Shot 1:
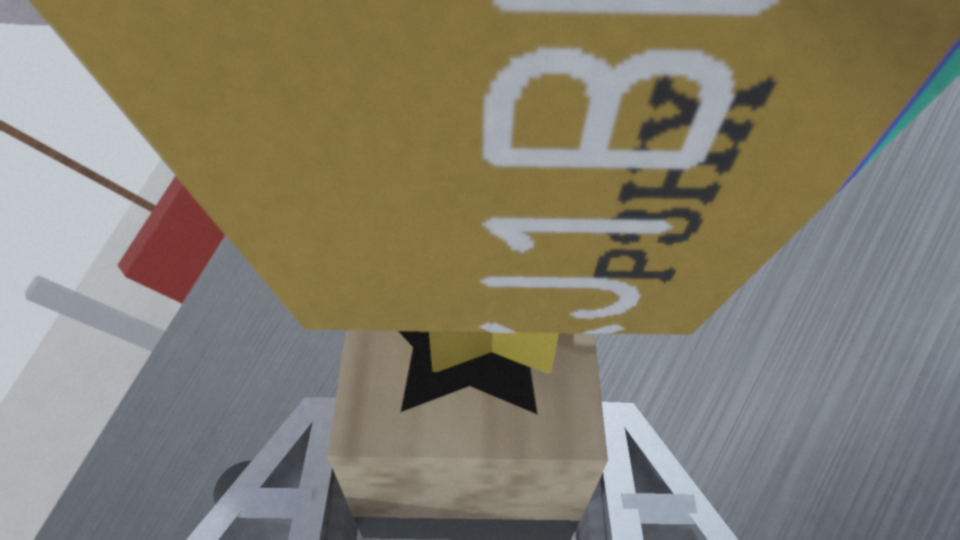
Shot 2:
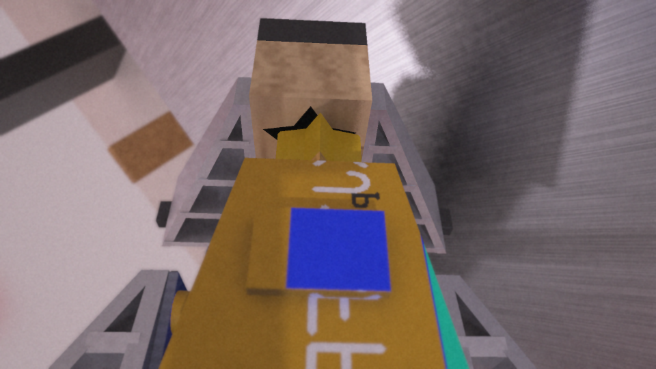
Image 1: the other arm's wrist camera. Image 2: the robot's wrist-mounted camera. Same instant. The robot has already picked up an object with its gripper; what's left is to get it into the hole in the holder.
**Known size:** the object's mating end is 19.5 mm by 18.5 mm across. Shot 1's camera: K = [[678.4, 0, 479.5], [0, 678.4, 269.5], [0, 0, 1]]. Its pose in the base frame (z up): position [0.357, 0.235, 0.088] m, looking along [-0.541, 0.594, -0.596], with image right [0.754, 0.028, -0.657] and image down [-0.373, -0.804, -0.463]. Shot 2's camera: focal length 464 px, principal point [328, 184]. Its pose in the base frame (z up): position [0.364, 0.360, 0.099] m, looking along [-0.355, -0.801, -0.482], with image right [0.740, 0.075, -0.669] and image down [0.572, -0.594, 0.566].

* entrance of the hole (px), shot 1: [470, 332]
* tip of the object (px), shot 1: [491, 309]
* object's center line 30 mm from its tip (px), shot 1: [501, 83]
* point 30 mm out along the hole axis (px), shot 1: [474, 124]
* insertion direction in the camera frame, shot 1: [-0.02, 0.59, 0.80]
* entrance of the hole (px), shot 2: [309, 141]
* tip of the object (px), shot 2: [318, 141]
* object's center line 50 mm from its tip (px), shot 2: [314, 349]
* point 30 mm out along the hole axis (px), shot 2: [306, 248]
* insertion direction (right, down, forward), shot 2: [0.00, -0.80, 0.60]
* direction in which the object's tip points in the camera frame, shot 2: [0.00, -0.79, 0.61]
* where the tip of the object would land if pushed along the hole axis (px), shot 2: [318, 136]
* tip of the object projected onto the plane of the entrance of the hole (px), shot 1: [490, 318]
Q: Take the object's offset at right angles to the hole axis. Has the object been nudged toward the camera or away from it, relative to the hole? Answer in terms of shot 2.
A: Toward it
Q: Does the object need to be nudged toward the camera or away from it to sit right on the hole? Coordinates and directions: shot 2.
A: Away from it
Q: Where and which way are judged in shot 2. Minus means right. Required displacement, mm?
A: 2.3 mm
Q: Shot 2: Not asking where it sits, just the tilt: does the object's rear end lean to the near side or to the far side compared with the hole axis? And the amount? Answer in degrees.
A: near side, 1°
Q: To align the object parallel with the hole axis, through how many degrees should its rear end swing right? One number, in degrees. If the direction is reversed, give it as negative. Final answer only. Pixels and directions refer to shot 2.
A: 0
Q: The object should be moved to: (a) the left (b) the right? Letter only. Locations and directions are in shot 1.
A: a
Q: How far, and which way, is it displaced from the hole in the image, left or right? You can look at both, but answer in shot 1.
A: 2.2 mm right
